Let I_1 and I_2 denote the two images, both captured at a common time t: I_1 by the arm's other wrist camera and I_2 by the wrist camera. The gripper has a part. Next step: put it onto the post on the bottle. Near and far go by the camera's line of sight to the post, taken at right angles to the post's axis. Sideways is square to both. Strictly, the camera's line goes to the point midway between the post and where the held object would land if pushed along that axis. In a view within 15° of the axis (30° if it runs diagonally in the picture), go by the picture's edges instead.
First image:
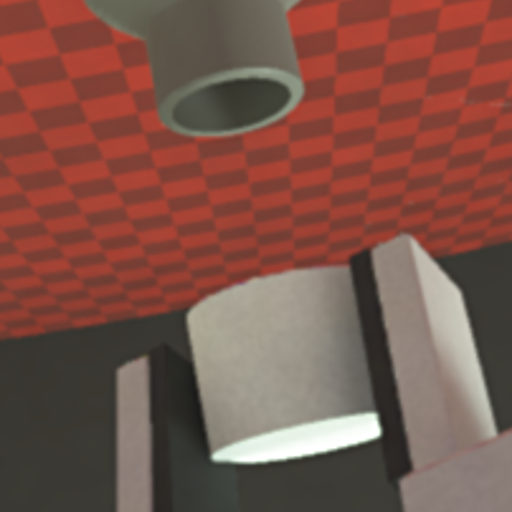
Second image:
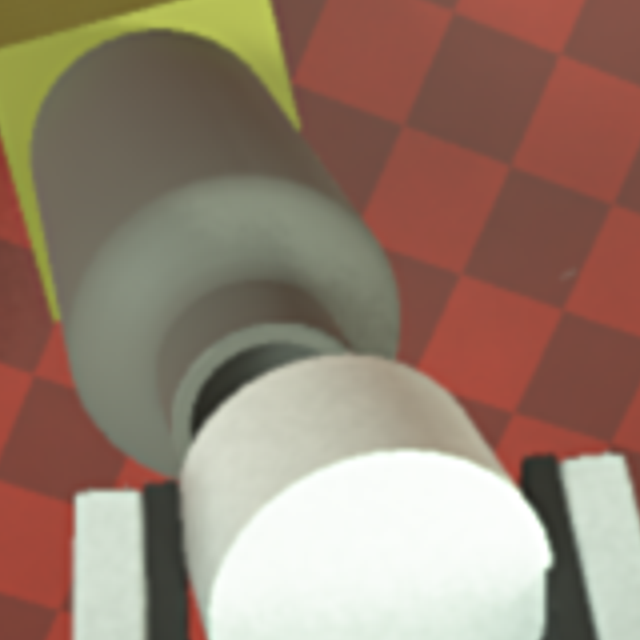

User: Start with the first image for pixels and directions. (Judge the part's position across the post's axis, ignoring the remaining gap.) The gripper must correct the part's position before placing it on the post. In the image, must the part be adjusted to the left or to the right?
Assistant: To the left
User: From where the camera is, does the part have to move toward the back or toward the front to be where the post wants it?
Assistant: front
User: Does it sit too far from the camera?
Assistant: Yes.
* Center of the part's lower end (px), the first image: x=286, y=298
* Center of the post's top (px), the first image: x=231, y=106
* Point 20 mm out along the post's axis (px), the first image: x=268, y=284
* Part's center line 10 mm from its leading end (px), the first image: x=305, y=392
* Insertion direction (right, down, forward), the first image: [-0.17, -0.84, 0.52]
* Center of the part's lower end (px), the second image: x=331, y=496
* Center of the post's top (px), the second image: x=273, y=419
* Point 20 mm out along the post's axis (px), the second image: x=328, y=542
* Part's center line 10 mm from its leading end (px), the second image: x=365, y=570
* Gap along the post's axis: 20.9 mm
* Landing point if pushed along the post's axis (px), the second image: x=273, y=373
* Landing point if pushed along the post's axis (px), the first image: x=248, y=116
